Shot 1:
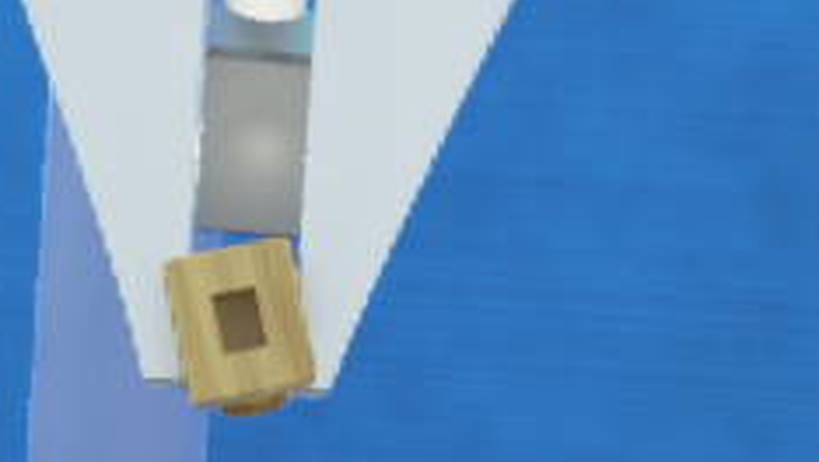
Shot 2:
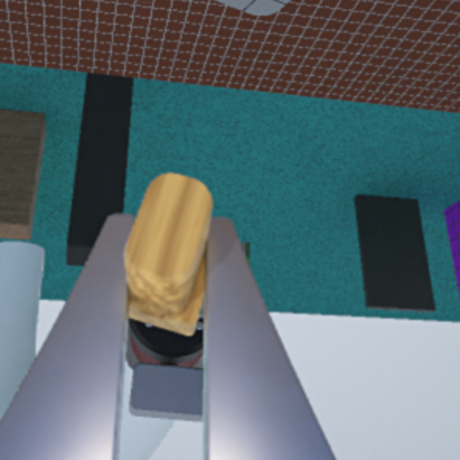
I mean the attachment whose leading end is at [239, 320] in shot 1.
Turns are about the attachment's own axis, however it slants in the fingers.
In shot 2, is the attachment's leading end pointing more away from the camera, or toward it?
Away

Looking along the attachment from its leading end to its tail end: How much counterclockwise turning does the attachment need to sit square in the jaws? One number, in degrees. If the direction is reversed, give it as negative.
-15.4
